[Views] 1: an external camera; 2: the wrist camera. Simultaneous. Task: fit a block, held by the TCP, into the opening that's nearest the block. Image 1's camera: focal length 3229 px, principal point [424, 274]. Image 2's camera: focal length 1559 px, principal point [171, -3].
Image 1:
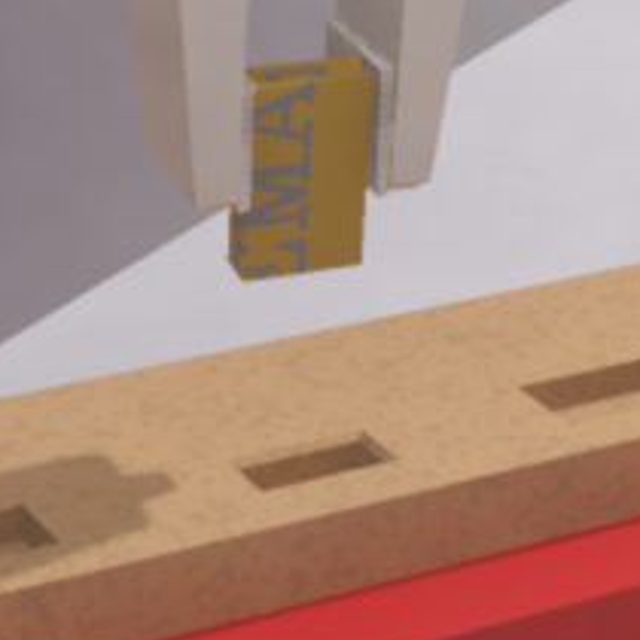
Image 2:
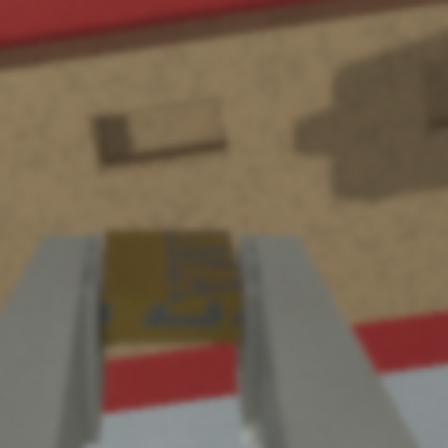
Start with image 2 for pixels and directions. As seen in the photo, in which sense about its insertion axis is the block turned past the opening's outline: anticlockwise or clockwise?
clockwise
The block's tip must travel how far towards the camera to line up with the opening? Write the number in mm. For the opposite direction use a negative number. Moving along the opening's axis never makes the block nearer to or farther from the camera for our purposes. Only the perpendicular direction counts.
6.3
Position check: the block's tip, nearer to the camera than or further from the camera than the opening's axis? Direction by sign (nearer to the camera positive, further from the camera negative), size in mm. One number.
-6.3
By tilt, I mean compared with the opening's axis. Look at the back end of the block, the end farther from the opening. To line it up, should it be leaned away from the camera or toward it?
Away
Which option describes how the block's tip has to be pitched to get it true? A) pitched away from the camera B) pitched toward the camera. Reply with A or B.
B
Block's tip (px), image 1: [294, 265]
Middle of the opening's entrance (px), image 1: [312, 460]
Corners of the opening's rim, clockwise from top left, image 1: [236, 462], [359, 433], [389, 457], [264, 487]
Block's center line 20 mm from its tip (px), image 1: [302, 107]
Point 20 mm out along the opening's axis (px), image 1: [319, 300]
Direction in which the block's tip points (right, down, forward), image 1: [-0.06, 0.87, 0.50]
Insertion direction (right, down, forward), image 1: [-0.05, 0.91, 0.41]
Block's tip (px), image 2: [167, 248]
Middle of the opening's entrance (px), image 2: [162, 136]
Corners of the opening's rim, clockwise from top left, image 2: [96, 121], [221, 102], [228, 151], [105, 170]
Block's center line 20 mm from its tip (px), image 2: [172, 307]
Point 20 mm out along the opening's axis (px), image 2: [161, 192]
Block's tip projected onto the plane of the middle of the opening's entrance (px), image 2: [167, 183]
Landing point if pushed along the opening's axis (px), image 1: [288, 436]
